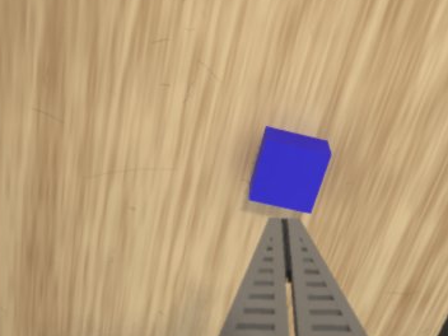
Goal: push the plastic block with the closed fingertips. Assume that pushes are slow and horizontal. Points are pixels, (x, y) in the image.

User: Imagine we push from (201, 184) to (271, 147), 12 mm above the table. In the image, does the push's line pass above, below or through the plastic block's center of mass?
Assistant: Above it

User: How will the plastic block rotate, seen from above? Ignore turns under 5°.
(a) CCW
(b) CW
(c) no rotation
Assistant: b
